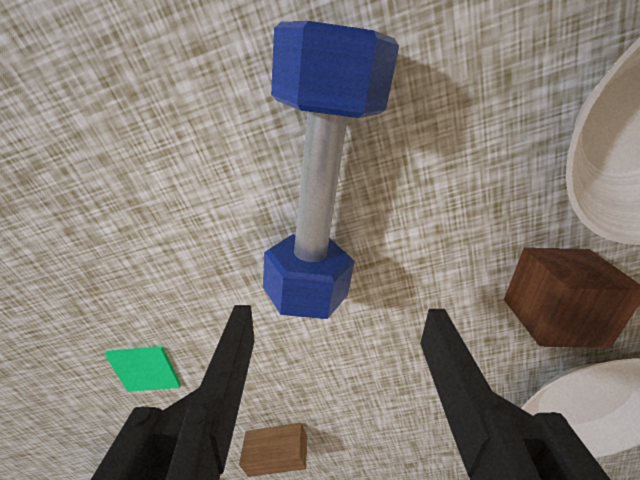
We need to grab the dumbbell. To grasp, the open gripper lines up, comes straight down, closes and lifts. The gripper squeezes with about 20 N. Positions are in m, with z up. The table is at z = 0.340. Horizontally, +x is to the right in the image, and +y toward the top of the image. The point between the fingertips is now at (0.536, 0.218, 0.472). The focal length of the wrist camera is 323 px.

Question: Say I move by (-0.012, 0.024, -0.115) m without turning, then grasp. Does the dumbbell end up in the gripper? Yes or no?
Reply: Yes

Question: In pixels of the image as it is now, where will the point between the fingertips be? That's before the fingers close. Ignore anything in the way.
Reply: (313, 179)
